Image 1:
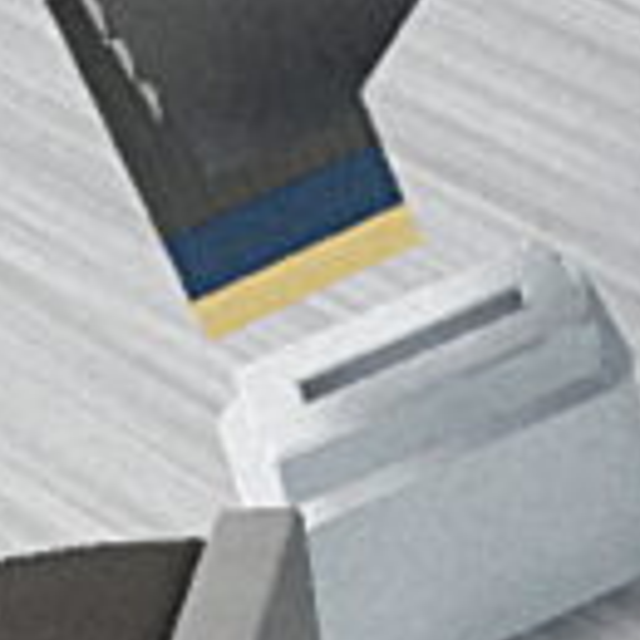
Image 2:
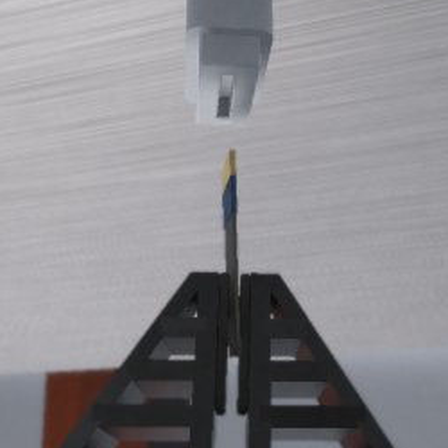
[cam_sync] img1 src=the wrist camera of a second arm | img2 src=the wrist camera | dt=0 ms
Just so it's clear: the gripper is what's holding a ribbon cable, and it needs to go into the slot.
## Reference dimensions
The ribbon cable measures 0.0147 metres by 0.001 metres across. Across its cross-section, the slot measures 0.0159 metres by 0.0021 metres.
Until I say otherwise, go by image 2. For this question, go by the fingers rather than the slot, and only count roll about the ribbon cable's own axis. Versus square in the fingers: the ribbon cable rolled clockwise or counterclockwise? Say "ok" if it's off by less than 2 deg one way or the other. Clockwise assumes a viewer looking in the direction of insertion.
Clockwise
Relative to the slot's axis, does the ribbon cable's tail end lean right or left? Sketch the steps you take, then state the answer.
Leading end at [228, 162]
30 mm back along its center line: [233, 344]
If it were straight, that would be at [228, 343]
The difference has a component of 5.9 px right
At about 6.38 px/mm, that's 5.9 / 6.38 = 0.9 mm
Its tail end leans asin(0.9 / 30) = 2° that way, so its leading end points left
So: Right
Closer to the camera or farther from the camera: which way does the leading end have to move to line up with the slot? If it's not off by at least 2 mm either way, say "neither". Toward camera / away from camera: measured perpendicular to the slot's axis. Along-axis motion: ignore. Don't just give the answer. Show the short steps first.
Image 2: leading end at [228, 162], slot at [225, 98]
Image 1: leading end at [314, 287], slot at [413, 341]
Let g be the gap along the axis, d the offset away from image 2's camera, and s the offset to the right in image 2
s ≈ 0.4 mm
In image 2 it looks 10.4 mm out along the axis: 0.91 g + 0.42 d = 10.4
In image 1 it looks -5.1 mm across the axis (right is positive): -0.98 d + 0.2 s = -5.1
Solving: g = 9.0 mm, d = 5.3 mm
So: Closer
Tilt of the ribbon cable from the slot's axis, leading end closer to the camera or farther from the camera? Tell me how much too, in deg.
5 deg closer
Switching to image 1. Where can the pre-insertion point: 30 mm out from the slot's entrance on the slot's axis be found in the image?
[322, 11]
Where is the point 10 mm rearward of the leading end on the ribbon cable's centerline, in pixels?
[270, 187]
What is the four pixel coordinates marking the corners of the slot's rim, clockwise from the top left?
[295, 380], [517, 283], [528, 304], [305, 401]
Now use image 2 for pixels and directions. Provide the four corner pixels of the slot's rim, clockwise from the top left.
[221, 75], [235, 76], [229, 118], [216, 117]
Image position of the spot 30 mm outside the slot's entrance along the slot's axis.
[225, 279]
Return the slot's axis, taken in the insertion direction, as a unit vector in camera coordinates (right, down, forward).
[-0.03, -0.97, 0.26]
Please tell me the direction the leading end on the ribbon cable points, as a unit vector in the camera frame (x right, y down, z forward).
[-0.05, -0.99, 0.16]
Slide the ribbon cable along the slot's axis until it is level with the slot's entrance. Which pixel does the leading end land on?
[228, 111]
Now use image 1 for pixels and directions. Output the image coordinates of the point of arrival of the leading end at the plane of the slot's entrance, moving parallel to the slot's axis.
[342, 381]
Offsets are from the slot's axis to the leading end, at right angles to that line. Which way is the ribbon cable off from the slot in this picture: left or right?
left
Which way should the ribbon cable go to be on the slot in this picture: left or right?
right
